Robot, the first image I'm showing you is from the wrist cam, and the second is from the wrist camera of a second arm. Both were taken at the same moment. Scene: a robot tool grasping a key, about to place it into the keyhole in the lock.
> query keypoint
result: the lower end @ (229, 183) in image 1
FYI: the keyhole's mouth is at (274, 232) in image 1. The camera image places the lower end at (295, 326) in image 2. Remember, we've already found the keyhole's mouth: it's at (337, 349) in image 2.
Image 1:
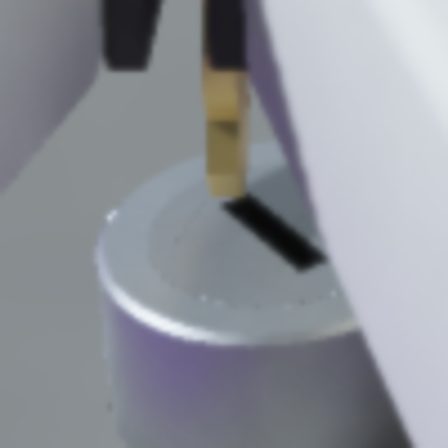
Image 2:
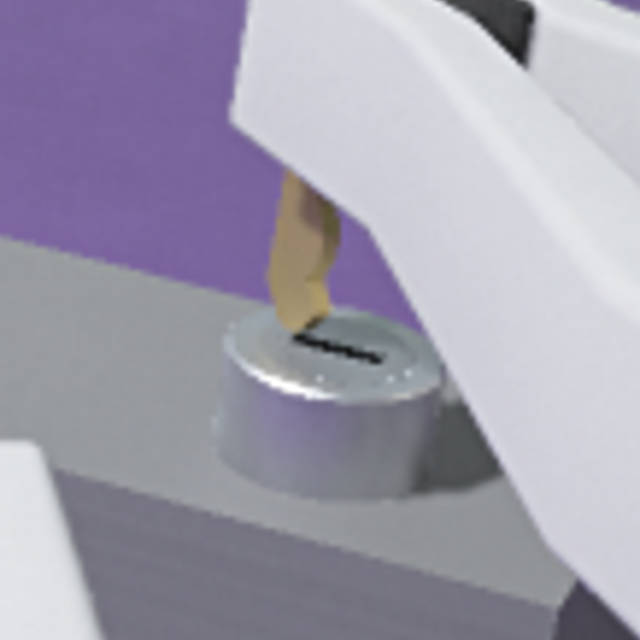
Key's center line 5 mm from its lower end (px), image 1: (226, 109)
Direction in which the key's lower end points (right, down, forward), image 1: [0.00, 0.91, 0.41]
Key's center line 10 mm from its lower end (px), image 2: (313, 224)
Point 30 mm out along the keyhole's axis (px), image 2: (387, 32)
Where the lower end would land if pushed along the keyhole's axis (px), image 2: (293, 339)
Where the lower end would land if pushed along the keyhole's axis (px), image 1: (231, 202)

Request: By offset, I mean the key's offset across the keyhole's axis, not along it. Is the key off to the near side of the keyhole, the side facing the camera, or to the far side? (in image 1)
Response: far

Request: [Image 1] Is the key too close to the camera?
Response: No.

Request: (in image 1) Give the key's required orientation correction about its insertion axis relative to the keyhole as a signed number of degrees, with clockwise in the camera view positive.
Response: -37°

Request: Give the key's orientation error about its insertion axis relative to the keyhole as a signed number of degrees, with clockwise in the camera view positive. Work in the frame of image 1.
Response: 37°

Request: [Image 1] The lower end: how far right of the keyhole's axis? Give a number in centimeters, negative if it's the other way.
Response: -0.23

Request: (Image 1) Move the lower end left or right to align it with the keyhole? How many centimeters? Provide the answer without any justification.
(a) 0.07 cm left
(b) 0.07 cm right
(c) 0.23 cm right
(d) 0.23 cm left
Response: c

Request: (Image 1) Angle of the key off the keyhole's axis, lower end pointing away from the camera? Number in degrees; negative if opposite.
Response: 1

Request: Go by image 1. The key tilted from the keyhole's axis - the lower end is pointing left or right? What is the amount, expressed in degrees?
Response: Left, 1 deg
